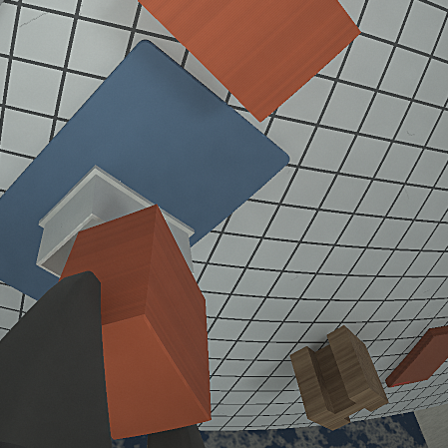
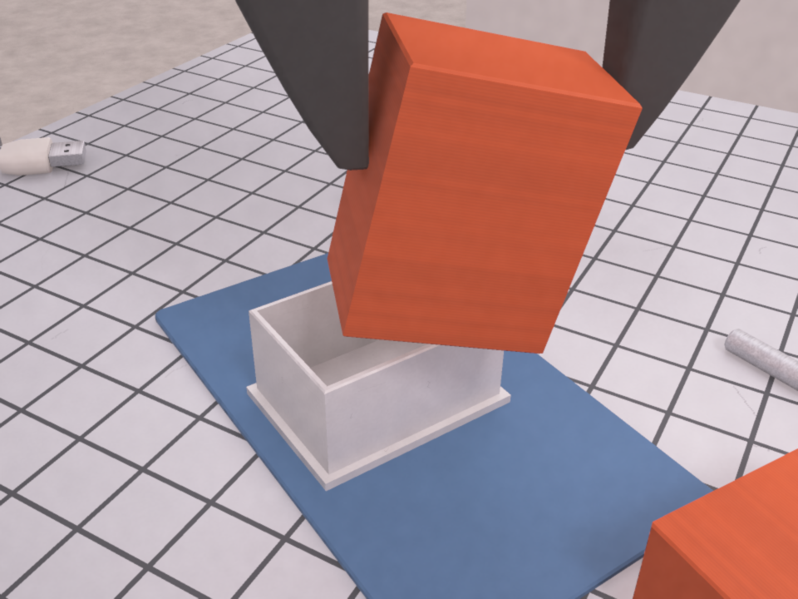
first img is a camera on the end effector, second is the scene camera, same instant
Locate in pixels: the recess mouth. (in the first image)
(115, 271)

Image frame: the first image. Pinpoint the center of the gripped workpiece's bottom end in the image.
(143, 267)

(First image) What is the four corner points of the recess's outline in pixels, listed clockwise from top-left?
(40, 265), (92, 218), (189, 275), (134, 314)

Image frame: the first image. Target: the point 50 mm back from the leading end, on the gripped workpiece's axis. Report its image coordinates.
(129, 371)

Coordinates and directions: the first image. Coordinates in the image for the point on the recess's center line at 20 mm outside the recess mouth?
(114, 311)

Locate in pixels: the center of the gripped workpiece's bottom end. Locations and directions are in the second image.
(431, 306)

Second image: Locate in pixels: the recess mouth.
(377, 312)

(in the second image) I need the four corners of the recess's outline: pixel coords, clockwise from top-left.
(256, 310), (418, 252), (498, 314), (327, 386)

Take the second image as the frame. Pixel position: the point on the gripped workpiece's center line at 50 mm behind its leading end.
(499, 87)

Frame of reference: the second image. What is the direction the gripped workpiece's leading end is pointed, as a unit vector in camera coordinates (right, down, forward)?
[-0.23, 0.82, 0.52]

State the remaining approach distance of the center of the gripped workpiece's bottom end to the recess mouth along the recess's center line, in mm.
12 mm

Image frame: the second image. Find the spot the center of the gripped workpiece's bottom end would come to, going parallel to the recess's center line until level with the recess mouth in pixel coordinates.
(429, 349)

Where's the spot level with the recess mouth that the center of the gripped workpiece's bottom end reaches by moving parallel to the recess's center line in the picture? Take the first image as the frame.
(143, 244)

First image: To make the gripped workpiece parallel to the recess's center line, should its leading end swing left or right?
left

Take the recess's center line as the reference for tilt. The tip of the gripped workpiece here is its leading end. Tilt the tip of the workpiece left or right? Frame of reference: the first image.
Left

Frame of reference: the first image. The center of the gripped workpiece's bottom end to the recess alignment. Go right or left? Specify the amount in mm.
left, 10 mm

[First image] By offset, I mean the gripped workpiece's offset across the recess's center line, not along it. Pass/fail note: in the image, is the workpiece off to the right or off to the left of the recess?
Off to the right

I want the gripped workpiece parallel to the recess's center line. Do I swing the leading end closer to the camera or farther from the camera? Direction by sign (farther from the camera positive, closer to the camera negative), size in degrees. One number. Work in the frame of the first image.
-12

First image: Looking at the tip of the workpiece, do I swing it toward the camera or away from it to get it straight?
Toward

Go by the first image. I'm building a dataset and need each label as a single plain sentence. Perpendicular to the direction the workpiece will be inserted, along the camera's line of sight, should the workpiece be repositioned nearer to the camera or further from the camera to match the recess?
It should be repositioned further from the camera.

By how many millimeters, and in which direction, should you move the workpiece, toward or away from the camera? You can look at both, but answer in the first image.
15 mm away from the camera

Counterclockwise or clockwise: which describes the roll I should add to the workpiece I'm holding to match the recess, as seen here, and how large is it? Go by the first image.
Counterclockwise, 24°.

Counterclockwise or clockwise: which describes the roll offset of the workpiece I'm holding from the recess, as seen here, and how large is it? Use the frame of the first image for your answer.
Clockwise, 24°.
